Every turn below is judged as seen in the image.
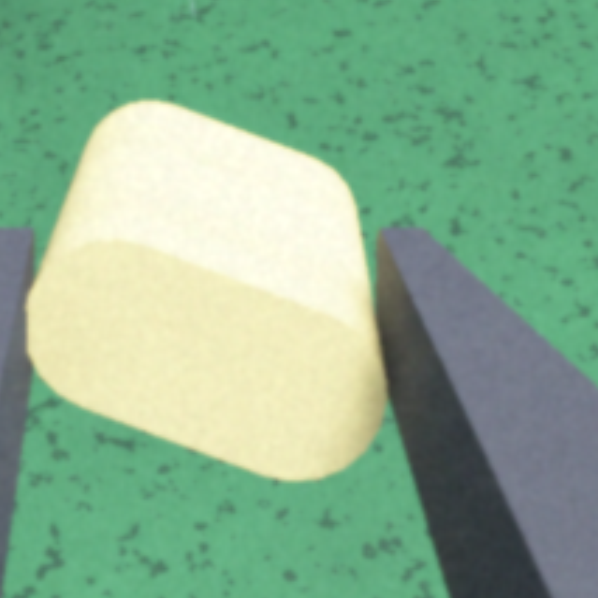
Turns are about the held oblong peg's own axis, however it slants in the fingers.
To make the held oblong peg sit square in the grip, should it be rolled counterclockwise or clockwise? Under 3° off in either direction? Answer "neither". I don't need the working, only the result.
counterclockwise
